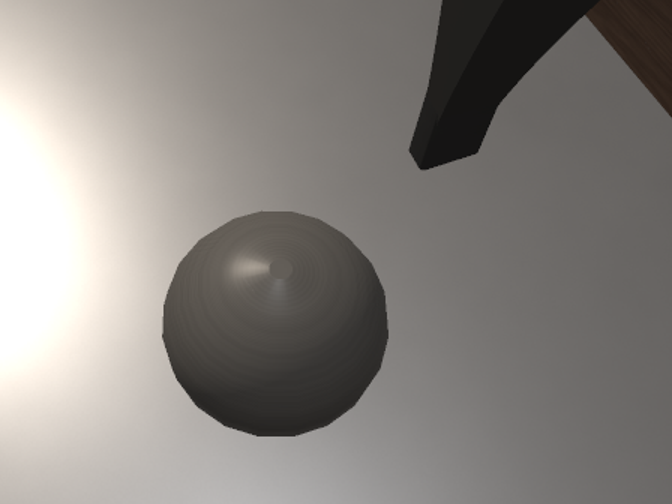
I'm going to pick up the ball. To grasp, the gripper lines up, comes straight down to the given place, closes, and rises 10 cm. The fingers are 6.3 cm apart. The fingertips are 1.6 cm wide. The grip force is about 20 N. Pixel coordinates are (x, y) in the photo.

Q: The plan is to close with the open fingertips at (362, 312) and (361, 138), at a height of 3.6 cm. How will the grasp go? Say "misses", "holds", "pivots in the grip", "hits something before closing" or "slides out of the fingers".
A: hits something before closing
